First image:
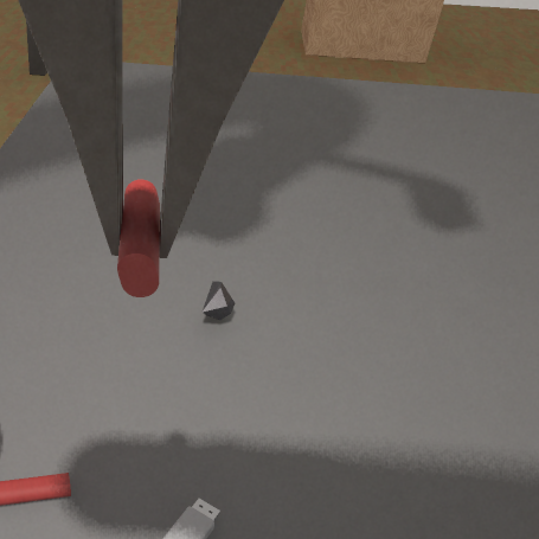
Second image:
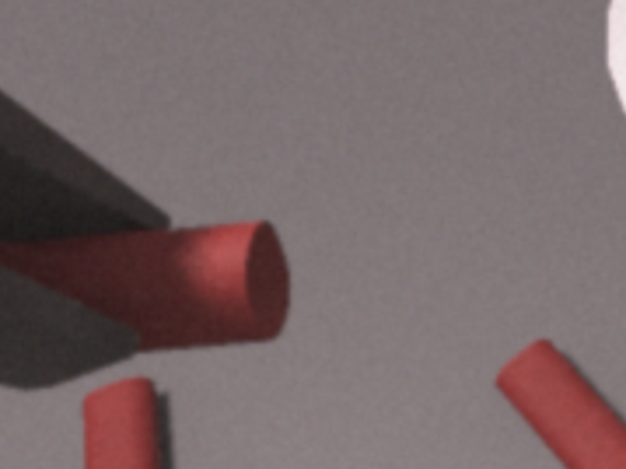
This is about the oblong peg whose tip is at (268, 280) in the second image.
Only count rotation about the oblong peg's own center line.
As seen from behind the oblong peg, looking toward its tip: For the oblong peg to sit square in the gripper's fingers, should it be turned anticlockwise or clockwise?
clockwise

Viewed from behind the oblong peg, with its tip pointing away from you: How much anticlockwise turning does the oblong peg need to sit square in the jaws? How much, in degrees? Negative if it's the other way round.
-15

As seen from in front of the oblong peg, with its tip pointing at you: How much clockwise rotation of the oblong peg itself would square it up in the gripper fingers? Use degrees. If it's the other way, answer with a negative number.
-15
